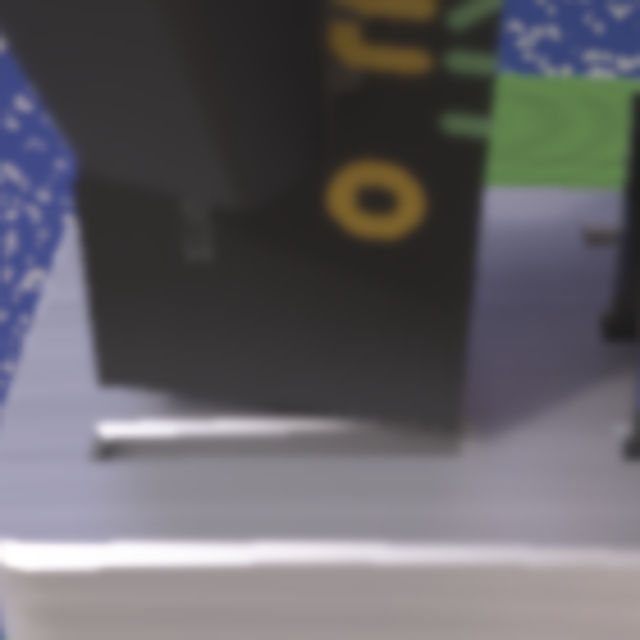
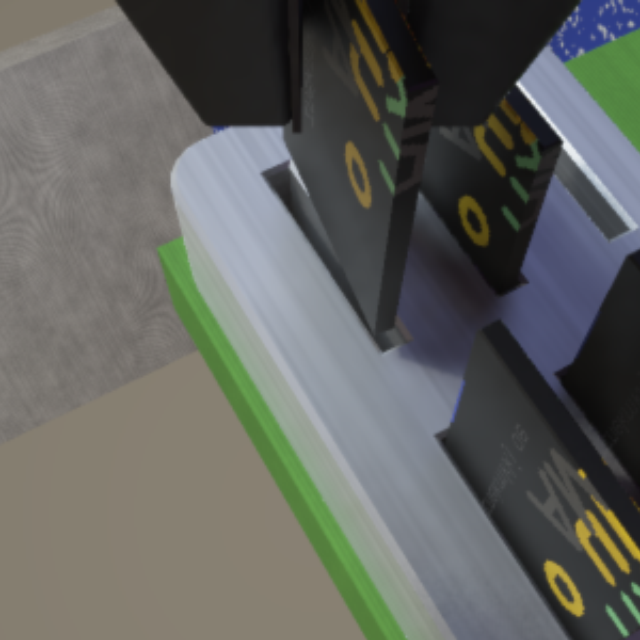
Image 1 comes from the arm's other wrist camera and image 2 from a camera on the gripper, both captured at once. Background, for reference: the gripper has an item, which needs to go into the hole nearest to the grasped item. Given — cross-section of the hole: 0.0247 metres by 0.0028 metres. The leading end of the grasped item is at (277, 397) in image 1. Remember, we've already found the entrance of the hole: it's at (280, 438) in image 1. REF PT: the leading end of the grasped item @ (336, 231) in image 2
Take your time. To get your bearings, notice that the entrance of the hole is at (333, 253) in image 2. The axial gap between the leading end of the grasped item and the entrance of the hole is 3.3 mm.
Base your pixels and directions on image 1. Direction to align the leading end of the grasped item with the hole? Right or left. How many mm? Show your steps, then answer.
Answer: Leading end at (277, 397), hole at (280, 438)
Gap along the axis ≈ 3.3 mm
Pushed straight in, it lands at (281, 435)
Its miss has a component of 1.3 px right
Scale that way ≈ 14.93 px/mm
Offset = 1.3 / 14.93 = 0.1 mm
=> Left, 0.1 mm

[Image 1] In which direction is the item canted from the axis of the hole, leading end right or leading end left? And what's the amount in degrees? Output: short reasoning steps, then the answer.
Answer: Leading end at (277, 397)
10 mm back along its center line: (276, 272)
If it were straight, that would be at (265, 271)
The difference has a component of 10.9 px right
At about 16.56 px/mm, that's 10.9 / 16.56 = 0.7 mm
Its back end leans asin(0.7 / 10) = 4° that way, so its leading end points left
=> Left, 4 degrees

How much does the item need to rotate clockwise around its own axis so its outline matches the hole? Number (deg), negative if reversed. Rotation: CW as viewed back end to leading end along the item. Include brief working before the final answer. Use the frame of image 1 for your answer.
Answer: Across its leading end, its midline runs from (101, 379) to (460, 421)
Matched to the hole, that would run from (96, 393) to (461, 407)
So it's rolled about 7° clockwise
=> -7
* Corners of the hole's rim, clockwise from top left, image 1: (103, 430), (465, 425), (466, 451), (96, 456)
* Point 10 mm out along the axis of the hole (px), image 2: (334, 186)
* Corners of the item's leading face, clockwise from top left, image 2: (283, 140), (301, 134), (393, 329), (373, 336)
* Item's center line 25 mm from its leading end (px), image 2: (345, 30)
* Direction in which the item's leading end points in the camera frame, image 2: [-0.01, 0.28, 0.96]
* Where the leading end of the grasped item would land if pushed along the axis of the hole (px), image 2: (336, 252)

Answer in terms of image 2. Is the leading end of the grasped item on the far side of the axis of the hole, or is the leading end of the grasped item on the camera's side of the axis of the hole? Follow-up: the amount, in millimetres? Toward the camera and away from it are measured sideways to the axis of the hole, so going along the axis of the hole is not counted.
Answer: Far side, 0.1 mm
